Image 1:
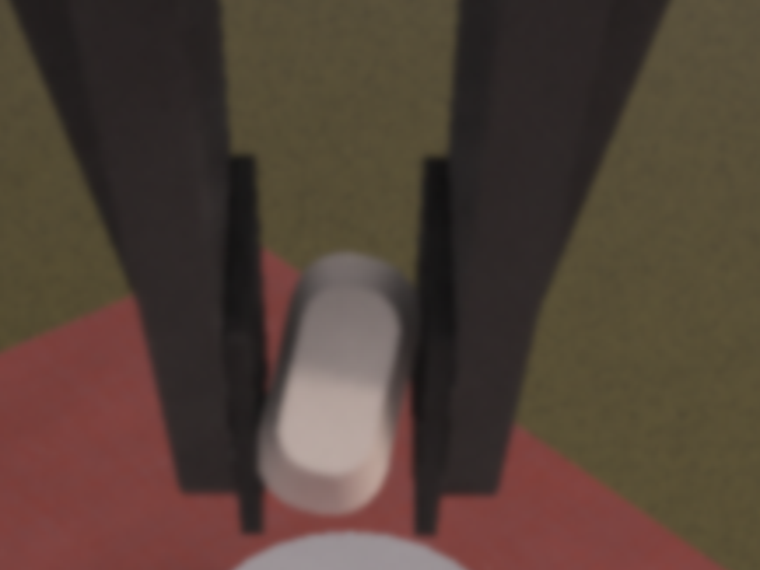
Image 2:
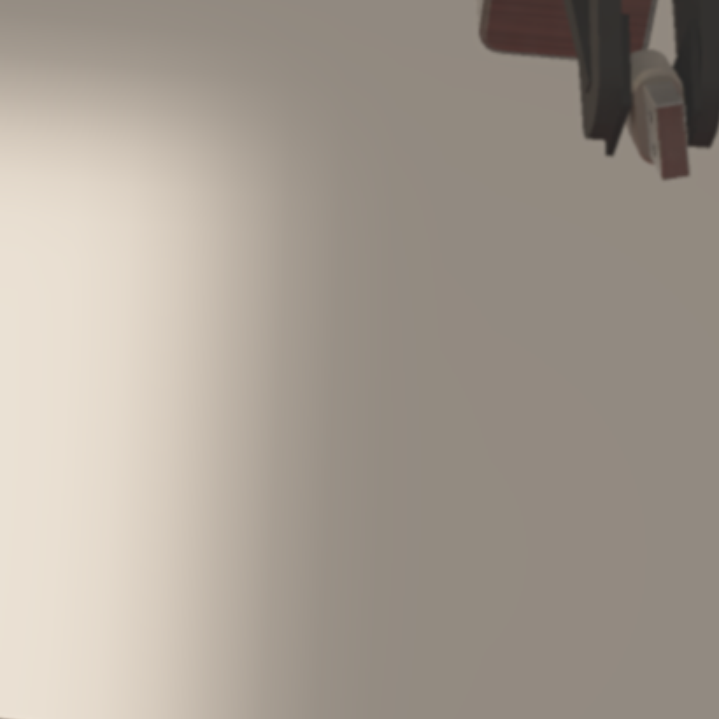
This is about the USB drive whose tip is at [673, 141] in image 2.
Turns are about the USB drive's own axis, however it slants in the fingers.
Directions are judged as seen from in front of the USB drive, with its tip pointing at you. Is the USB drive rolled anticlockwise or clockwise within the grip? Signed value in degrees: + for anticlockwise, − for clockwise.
14
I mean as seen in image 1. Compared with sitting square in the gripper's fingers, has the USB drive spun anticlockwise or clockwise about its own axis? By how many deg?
14 degrees clockwise
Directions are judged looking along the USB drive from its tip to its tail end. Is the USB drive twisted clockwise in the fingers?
no
